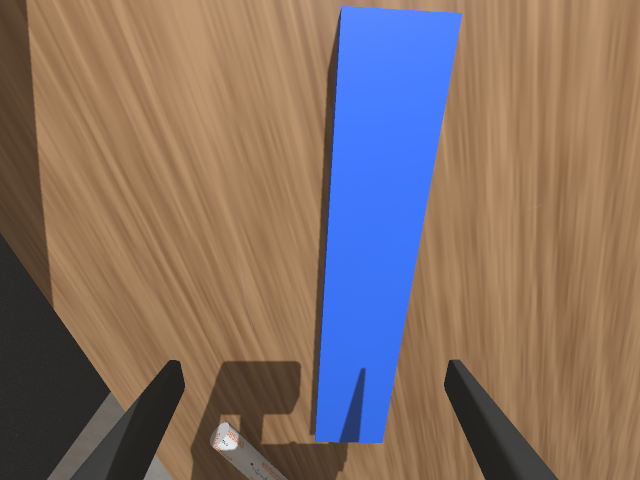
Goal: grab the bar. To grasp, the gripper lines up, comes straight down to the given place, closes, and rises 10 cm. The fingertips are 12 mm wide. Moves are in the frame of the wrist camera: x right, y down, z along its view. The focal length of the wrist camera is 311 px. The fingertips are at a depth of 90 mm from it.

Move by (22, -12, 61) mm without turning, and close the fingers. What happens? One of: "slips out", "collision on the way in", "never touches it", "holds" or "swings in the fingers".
never touches it

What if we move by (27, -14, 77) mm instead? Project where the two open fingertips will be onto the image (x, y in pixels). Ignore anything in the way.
(296, 286) and (438, 286)

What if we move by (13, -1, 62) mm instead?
(265, 317) and (421, 317)

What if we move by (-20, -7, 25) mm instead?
(159, 324) and (364, 323)

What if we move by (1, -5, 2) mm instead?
(189, 353) and (446, 352)

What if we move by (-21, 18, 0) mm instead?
(108, 437) and (373, 435)

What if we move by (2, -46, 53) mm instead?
(238, 222) and (404, 223)

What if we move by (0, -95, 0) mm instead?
(182, 43) and (446, 46)

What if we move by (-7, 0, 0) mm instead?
(158, 373) and (422, 372)
